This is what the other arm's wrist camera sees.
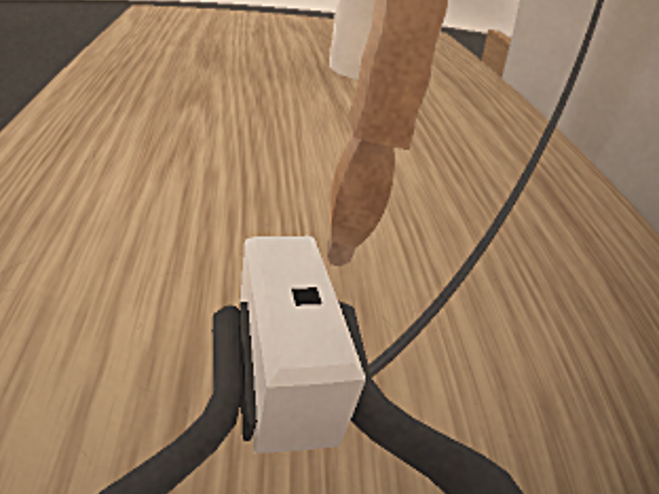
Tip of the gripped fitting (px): (335, 262)
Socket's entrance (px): (306, 296)
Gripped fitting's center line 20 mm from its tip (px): (374, 142)
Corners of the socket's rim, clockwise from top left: (292, 289), (316, 288), (321, 303), (296, 304)
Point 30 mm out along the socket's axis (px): (330, 130)
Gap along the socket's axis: 10 mm
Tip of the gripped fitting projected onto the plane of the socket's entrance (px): (325, 310)
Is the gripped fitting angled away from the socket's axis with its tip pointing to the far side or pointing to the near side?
Near side
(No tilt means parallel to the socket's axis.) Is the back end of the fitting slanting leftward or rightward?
It slants rightward.
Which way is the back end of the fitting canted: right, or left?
It's canted right.
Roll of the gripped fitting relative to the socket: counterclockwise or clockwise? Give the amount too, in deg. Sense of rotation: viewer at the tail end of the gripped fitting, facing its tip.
Can't tell exactly from this view: somewhere between 42° clockwise and 6° clockwise. I'd look again from closer, or from another side.
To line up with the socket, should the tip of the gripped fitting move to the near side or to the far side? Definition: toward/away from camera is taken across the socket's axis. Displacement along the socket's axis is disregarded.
Far side
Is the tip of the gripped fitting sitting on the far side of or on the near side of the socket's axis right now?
Near side
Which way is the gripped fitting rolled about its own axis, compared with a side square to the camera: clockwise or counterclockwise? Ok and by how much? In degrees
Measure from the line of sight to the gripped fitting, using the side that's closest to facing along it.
Hard to tell from this view: probably between 0° and 36° counterclockwise. I'd look again from closer, or from another side.
